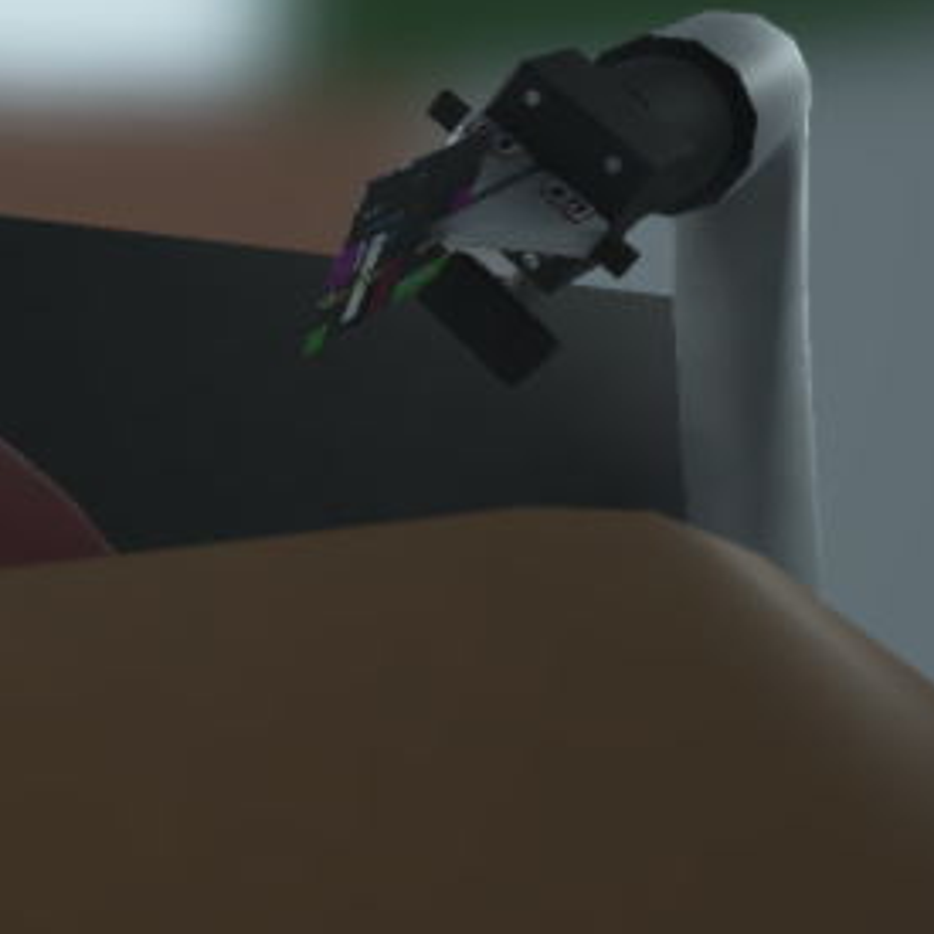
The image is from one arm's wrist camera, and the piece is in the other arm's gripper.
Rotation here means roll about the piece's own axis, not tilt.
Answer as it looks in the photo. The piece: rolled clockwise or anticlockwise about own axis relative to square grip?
Anticlockwise
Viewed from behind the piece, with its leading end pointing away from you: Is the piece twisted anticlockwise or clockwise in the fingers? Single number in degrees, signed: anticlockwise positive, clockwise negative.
-15
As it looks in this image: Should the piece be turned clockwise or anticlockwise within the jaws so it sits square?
Clockwise
